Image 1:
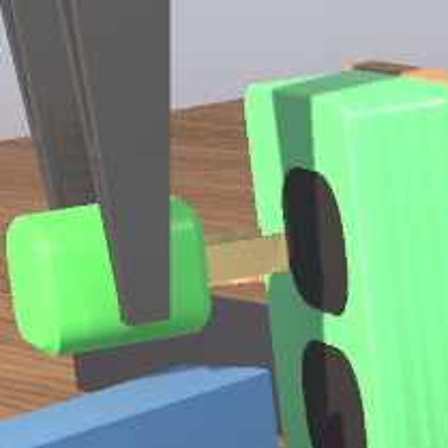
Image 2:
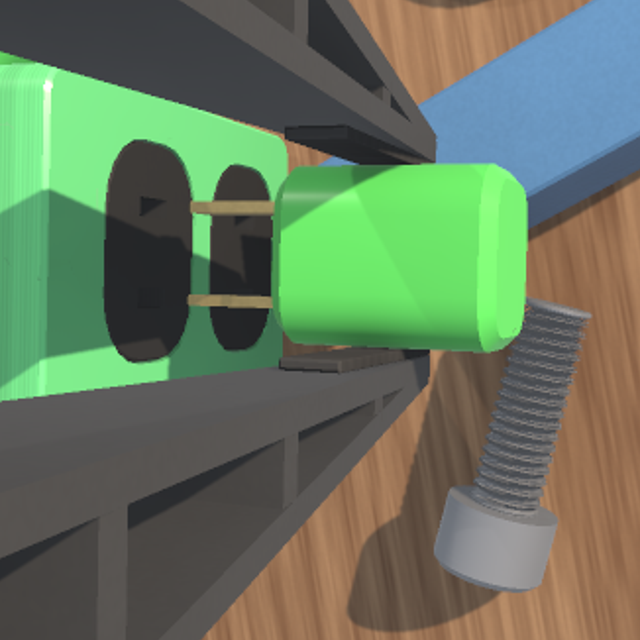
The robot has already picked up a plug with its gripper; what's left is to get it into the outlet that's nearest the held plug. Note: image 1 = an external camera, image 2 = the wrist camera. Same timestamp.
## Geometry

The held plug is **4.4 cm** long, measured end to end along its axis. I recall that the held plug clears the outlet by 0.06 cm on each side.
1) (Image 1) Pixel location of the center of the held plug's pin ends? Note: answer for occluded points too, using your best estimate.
x=274, y=247
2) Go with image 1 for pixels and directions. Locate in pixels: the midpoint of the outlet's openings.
x=314, y=241
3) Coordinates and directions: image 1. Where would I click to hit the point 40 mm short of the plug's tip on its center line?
x=51, y=283
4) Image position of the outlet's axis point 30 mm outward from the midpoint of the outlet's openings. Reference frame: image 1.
x=148, y=268
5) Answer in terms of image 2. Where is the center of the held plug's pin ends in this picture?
x=197, y=254
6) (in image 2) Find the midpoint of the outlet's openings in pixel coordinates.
x=152, y=253
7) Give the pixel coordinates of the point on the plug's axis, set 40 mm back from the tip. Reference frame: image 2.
x=478, y=259
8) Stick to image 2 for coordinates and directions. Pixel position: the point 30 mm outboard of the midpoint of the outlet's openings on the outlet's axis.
x=351, y=257
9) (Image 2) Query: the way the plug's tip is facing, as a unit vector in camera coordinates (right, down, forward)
[-0.94, -0.04, 0.33]
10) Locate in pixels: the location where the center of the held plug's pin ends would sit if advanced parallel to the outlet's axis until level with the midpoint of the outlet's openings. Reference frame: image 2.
x=152, y=253
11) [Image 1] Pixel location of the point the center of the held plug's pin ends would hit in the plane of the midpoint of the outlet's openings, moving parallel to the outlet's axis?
x=313, y=240
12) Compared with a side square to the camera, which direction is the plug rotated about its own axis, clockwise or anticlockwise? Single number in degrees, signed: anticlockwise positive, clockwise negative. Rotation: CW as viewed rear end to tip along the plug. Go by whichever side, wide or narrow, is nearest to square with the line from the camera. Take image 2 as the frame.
-1
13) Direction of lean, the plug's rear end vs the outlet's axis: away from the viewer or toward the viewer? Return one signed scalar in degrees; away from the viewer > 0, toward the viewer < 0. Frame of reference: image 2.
0
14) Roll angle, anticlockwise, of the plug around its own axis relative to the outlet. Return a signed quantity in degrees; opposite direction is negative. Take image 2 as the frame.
0
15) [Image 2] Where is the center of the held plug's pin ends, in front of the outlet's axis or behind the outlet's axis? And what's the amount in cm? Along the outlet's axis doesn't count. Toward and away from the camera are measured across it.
In front, 0.01 cm
